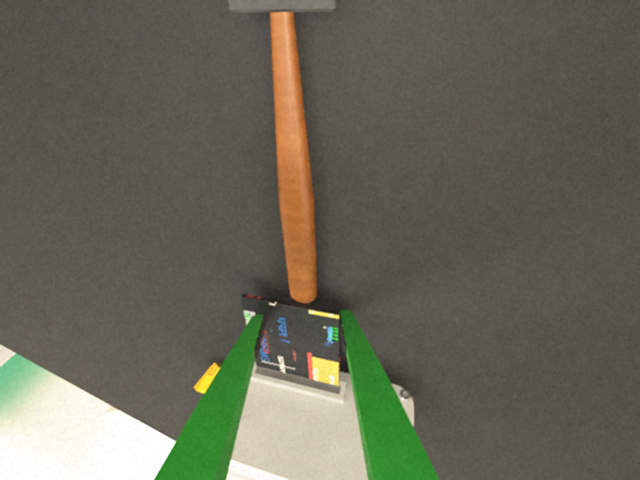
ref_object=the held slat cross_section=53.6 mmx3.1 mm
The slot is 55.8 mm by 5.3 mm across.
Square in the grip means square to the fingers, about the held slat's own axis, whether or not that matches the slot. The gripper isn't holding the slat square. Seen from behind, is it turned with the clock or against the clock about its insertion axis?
It's turned with the clock.
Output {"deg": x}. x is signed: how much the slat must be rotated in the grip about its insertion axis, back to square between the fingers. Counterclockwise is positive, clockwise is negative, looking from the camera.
{"deg": 18}
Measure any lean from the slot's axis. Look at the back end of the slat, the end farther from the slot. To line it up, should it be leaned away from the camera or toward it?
Toward it
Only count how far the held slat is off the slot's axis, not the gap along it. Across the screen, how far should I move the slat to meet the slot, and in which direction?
1 mm to the left
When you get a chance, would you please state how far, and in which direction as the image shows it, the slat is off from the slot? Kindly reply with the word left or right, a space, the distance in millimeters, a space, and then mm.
right 1 mm
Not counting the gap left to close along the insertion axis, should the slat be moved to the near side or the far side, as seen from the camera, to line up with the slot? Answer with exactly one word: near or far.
near
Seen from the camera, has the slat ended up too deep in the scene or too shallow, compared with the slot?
Too deep
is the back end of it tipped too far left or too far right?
right
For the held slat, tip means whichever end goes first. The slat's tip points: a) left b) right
a
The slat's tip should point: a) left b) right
b
